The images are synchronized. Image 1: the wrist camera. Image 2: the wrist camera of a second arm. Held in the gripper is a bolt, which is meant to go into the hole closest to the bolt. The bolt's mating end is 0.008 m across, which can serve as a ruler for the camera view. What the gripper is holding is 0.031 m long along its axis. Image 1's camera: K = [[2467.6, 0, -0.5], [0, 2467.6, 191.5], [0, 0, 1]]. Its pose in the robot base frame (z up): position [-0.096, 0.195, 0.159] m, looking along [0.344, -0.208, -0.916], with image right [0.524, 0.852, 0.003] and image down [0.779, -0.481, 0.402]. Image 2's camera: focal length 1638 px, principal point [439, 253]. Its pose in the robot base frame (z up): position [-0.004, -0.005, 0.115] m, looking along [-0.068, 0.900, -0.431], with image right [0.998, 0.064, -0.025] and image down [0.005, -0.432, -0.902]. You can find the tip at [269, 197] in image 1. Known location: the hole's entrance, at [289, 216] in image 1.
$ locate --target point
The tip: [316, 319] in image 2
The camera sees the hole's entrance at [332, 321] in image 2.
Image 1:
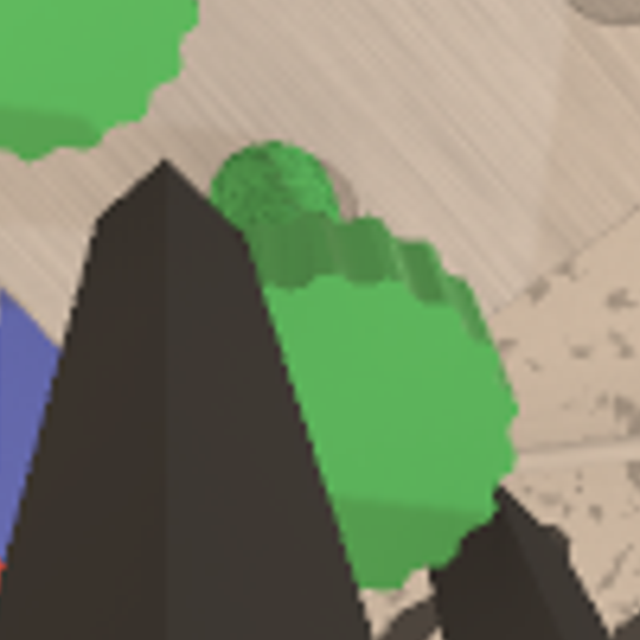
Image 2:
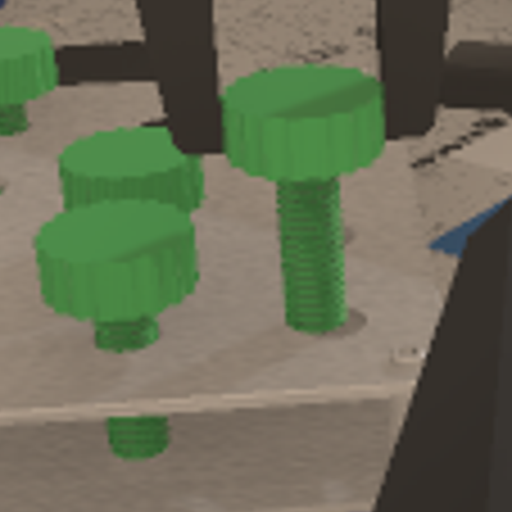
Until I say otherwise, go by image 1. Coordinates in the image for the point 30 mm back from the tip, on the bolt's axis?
[328, 437]

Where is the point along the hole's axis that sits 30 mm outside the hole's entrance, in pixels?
[354, 457]

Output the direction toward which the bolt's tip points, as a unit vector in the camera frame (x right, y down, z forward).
[0.00, -0.41, 0.91]

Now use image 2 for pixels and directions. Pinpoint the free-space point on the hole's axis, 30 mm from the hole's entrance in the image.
[319, 98]

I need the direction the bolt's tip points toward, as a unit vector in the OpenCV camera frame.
[0.02, 0.90, 0.44]

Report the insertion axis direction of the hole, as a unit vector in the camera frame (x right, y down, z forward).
[0.03, 0.90, 0.43]

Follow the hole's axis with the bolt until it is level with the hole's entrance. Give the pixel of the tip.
[316, 322]

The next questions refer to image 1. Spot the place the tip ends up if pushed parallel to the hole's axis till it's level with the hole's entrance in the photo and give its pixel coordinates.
[268, 194]

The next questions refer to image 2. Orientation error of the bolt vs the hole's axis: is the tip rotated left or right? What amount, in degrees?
0°

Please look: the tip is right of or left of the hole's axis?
left

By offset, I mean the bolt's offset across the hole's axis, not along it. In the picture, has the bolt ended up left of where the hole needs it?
Yes

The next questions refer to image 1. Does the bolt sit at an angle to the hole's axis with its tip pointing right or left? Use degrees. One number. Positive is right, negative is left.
0

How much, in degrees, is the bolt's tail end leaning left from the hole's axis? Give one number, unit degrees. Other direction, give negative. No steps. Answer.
0

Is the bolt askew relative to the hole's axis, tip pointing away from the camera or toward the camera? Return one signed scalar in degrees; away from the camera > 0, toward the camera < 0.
0
